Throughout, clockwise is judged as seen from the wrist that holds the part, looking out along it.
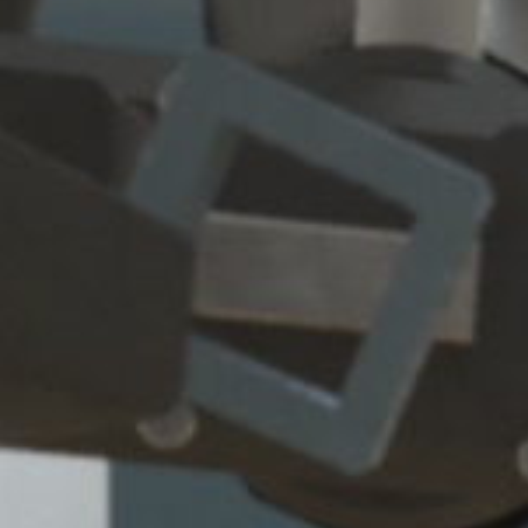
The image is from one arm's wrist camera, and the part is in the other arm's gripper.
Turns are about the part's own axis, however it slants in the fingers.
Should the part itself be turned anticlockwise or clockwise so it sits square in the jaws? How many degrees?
clockwise, 18.9°
